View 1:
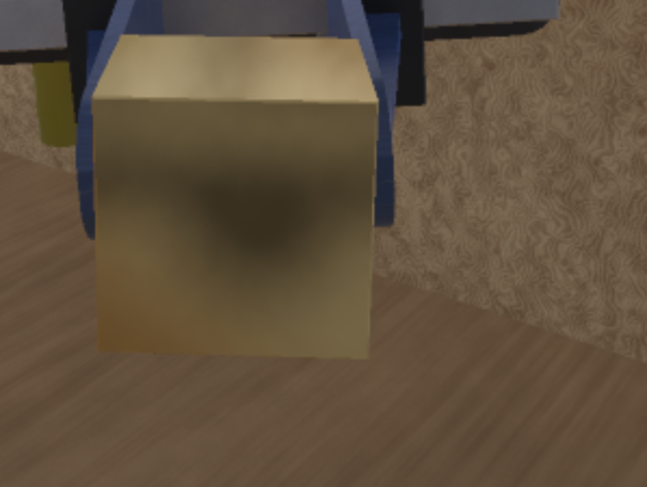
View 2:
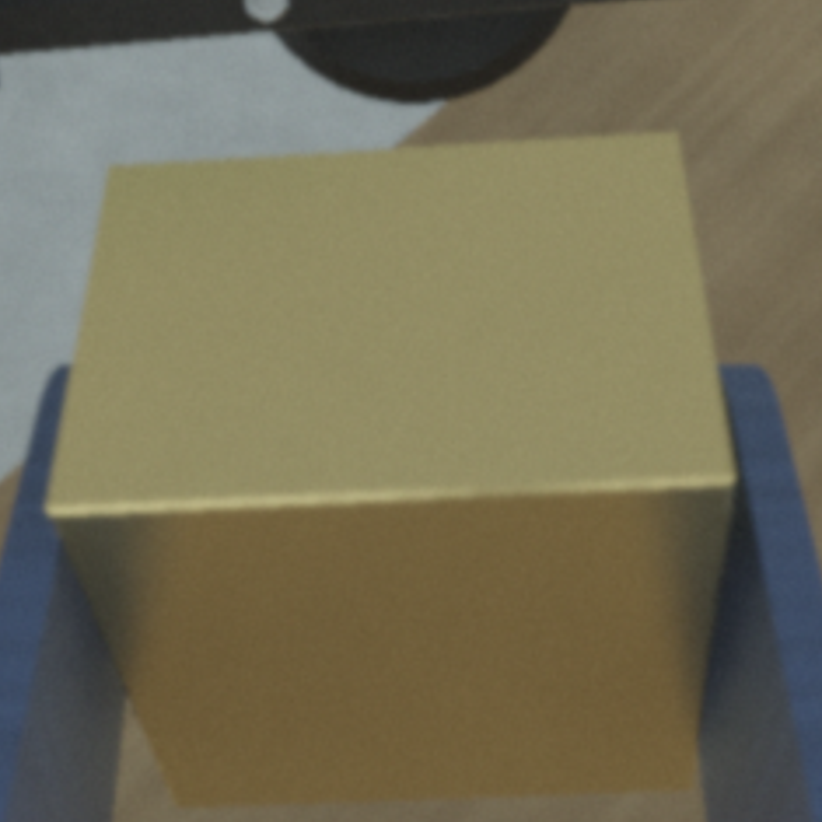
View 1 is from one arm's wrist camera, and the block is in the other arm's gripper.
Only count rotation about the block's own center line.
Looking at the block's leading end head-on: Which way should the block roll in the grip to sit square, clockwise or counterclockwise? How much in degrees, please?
counterclockwise, 4 degrees
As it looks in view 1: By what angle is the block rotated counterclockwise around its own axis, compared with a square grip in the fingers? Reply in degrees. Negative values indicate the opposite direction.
-4
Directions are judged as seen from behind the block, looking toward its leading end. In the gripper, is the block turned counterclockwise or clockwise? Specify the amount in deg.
counterclockwise, 4 degrees
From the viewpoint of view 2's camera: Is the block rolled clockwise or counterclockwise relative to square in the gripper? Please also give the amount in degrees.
counterclockwise, 4 degrees
